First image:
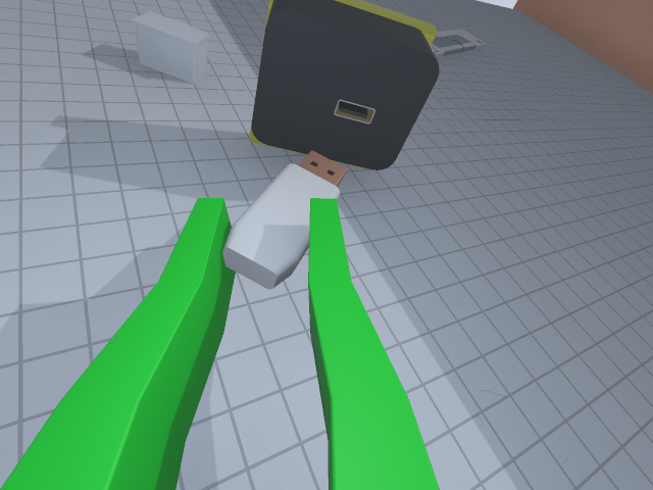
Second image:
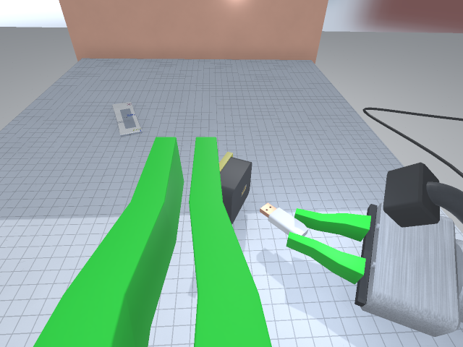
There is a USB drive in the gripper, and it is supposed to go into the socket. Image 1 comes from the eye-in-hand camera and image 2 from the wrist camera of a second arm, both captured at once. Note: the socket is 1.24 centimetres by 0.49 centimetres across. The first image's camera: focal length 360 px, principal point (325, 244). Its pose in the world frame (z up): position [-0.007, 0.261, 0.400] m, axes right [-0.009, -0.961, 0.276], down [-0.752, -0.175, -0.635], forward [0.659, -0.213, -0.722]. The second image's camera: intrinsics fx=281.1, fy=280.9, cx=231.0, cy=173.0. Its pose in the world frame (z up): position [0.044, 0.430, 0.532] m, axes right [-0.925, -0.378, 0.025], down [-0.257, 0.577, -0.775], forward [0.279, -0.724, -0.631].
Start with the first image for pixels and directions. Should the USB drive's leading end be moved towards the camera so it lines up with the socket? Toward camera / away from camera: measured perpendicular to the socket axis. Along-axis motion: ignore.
Yes
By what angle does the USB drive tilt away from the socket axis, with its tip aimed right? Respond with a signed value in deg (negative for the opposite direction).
+21
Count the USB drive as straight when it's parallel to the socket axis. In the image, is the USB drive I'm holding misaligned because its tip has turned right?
Yes
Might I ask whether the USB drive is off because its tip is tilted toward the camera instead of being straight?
No
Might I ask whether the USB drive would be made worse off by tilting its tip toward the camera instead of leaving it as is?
No
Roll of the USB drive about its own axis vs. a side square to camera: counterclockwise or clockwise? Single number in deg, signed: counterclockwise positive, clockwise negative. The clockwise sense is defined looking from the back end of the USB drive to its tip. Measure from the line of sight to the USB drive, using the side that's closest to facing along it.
+13
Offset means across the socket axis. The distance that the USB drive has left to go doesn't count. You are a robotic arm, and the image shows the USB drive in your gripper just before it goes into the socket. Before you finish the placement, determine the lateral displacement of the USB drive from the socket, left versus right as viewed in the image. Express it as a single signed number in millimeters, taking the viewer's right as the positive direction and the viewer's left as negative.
-10 mm
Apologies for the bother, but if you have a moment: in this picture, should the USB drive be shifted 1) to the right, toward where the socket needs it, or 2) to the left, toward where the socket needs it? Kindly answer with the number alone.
1
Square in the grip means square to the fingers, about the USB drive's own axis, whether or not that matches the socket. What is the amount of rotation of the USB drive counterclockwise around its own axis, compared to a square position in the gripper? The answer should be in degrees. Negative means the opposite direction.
-18
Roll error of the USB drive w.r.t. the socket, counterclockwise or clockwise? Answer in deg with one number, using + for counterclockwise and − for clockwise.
-2
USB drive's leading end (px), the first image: (327, 164)
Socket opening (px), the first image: (354, 112)
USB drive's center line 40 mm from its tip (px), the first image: (262, 250)
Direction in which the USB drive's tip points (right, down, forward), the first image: [0.37, -0.63, 0.68]
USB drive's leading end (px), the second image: (263, 207)
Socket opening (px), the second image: (243, 190)
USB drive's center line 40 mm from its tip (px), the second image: (298, 231)
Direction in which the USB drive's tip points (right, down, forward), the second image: [-0.71, -0.47, 0.53]
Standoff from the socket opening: 24 mm
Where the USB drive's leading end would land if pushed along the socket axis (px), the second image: (240, 200)
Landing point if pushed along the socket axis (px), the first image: (326, 123)
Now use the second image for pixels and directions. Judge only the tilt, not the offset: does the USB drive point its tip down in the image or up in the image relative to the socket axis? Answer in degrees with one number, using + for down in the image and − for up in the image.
-16
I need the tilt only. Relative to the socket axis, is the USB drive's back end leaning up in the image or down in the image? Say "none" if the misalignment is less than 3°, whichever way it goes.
Down
